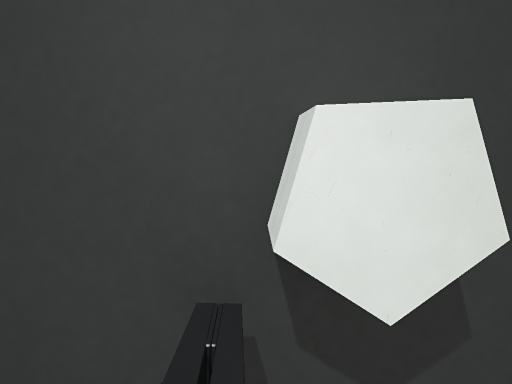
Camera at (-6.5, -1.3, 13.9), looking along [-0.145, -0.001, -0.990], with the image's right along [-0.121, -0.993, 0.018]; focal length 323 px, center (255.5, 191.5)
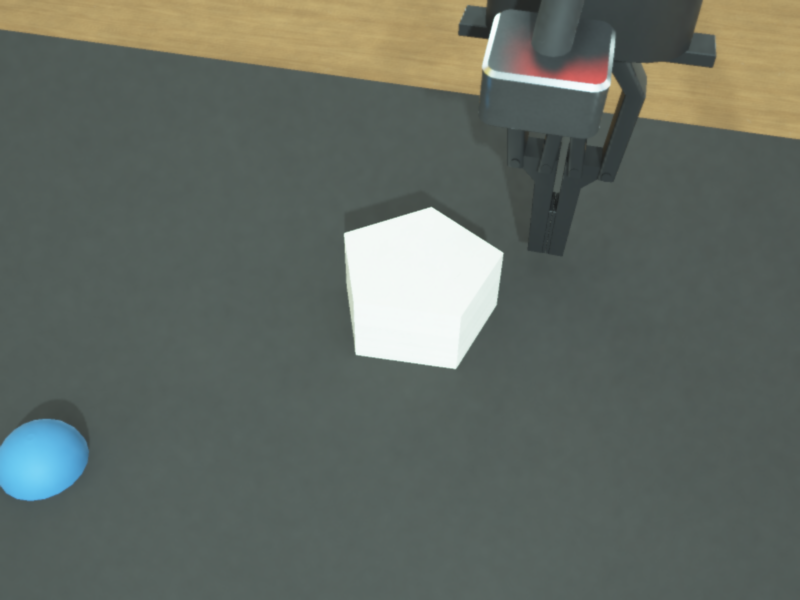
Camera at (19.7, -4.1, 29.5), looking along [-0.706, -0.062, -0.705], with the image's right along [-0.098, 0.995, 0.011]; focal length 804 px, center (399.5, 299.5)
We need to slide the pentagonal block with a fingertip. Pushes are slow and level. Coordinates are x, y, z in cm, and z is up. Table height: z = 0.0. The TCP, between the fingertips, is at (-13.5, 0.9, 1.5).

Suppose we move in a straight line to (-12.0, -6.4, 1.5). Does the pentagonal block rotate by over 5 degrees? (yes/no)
yes

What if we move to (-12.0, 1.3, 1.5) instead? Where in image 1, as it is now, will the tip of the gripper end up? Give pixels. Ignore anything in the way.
(203, 289)

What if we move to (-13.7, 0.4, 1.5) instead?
(230, 326)
